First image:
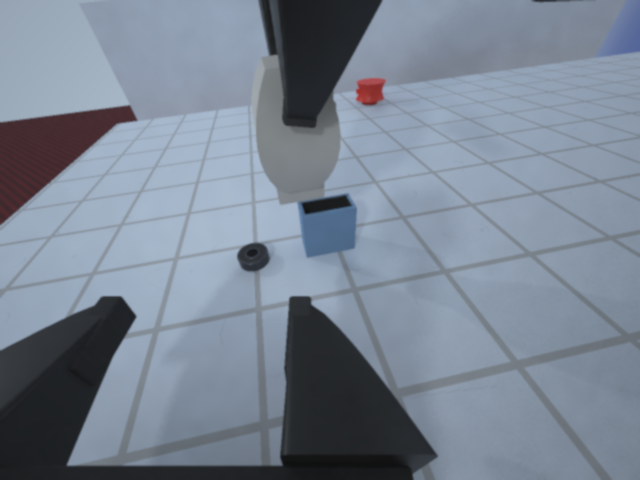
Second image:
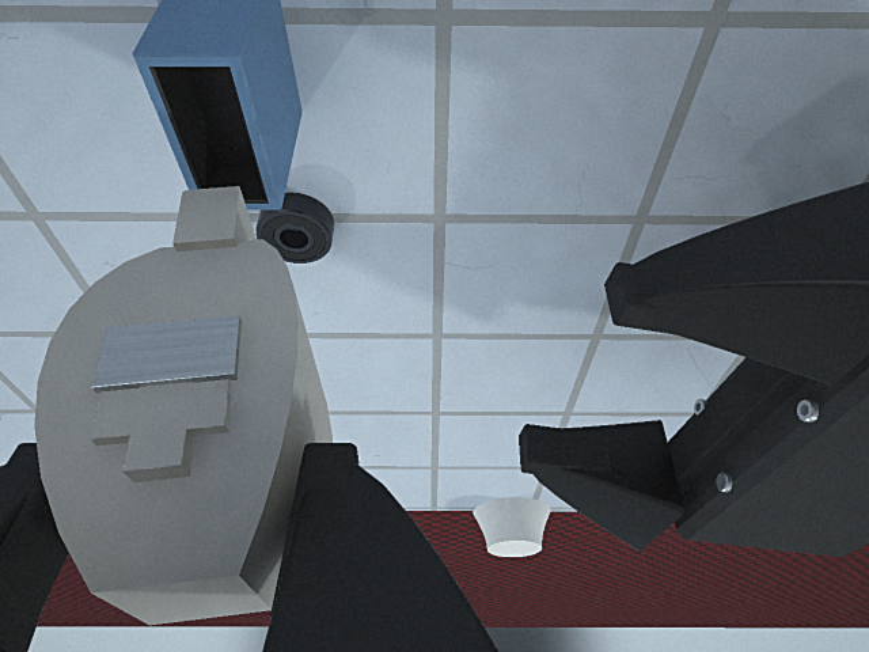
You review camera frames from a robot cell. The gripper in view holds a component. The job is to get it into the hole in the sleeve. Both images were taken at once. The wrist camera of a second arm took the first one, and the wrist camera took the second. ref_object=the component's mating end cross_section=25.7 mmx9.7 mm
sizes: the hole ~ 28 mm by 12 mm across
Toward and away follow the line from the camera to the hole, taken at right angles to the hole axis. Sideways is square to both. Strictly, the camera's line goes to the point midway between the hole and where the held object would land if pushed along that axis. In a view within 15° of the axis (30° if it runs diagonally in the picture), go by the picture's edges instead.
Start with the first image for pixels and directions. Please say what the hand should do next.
Tilt the component's rear end 7 degrees to the far side, pivoting on its leading end. Move the component 14.6 mm right and 3.2 mm to the far side. Then guide it straight in.
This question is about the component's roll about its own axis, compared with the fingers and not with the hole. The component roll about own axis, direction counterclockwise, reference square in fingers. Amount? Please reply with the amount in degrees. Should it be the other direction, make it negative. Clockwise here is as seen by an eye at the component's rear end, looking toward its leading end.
0
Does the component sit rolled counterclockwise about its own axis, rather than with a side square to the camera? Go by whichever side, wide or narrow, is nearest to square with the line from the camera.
Yes
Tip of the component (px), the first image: (300, 196)
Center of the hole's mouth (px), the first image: (326, 204)
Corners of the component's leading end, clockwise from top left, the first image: (278, 195), (319, 187), (323, 197), (280, 205)
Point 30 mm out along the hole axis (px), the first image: (324, 156)
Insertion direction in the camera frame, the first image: [0.08, 0.73, 0.68]
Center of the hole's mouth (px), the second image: (215, 142)
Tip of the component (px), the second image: (231, 237)
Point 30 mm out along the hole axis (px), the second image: (172, 266)
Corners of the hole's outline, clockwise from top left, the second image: (153, 69), (227, 69), (265, 201), (205, 201)
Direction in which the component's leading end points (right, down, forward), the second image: [-0.12, -0.80, 0.59]
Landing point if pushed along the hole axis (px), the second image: (240, 205)
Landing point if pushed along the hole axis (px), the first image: (302, 209)
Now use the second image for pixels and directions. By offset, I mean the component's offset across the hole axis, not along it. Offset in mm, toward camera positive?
-13.0 mm
